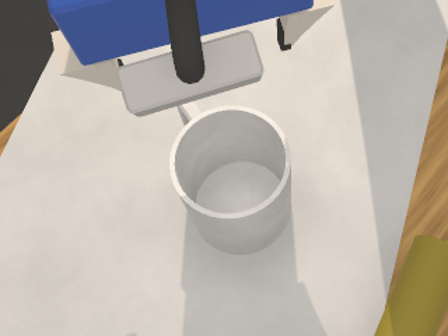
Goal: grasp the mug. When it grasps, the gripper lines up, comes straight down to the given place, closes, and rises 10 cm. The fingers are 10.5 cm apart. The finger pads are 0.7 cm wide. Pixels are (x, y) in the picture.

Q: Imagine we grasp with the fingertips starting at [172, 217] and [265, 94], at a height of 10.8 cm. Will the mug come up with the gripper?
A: No.
